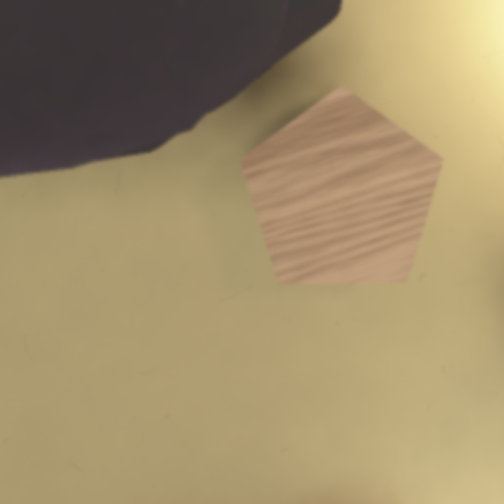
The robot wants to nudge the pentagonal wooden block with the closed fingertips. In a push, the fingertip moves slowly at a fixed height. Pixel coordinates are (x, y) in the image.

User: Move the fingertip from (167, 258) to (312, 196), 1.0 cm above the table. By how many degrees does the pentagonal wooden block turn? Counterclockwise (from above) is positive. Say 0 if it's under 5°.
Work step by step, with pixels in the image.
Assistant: In the image, it goes mostly right.
The center of mass is at (341, 188).
The push's line passes through the center of mass.
Pushing right, through the center of mass, slides it with almost no turn.
Answer: 0
